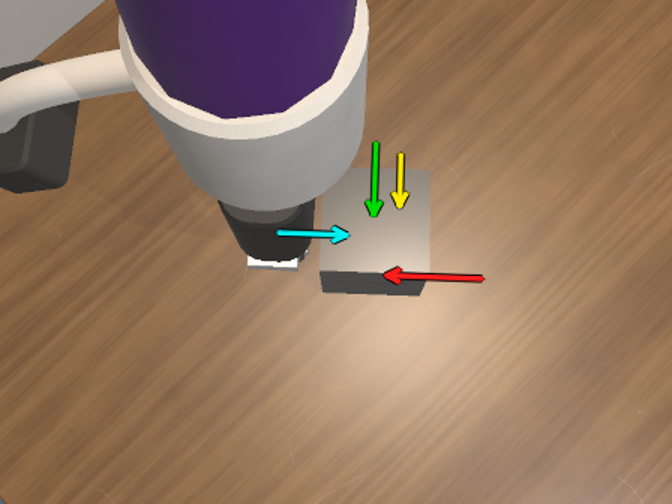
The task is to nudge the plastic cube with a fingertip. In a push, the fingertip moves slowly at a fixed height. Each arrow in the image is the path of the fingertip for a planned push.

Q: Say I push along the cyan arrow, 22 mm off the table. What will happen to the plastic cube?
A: It slides along with almost no turn.
